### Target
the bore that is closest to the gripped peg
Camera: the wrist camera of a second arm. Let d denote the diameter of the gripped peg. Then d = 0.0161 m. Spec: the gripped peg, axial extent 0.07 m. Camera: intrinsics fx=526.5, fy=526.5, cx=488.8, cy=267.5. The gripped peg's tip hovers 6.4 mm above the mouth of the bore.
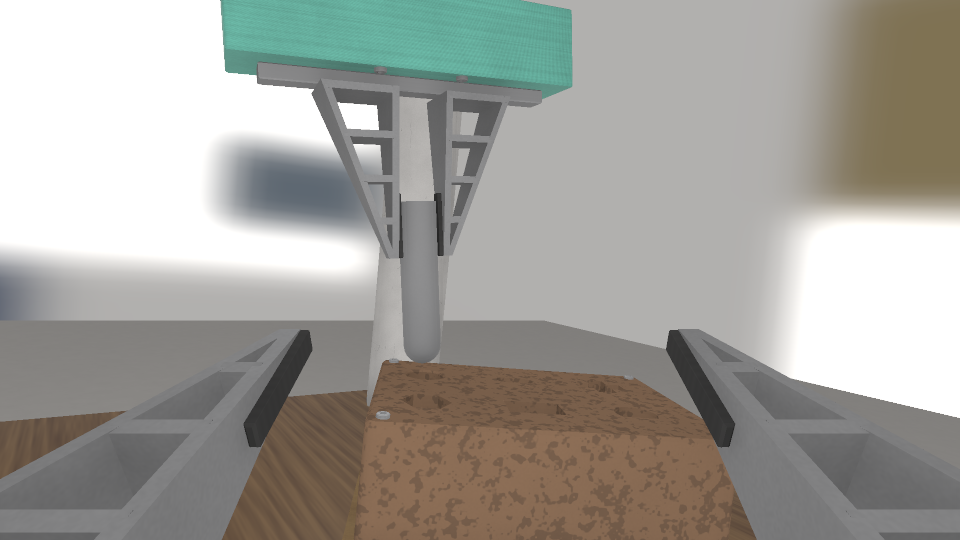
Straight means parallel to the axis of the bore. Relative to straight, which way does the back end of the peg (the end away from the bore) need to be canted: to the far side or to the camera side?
Far side
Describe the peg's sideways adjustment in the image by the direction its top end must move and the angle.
Right, 8°
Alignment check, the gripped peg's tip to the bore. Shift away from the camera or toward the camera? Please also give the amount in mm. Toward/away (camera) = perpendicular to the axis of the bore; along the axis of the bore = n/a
Away, 4.5 mm
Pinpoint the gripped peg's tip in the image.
(422, 362)
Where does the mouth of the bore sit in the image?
(424, 374)
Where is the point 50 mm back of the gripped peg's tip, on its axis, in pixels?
(418, 248)
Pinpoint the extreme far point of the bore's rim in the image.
(425, 370)
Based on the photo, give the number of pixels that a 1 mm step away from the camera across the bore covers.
0.5
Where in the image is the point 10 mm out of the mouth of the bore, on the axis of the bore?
(427, 352)
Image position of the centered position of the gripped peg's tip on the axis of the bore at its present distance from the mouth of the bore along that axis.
(426, 360)
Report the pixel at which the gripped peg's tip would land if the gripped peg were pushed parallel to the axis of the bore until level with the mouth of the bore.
(421, 376)
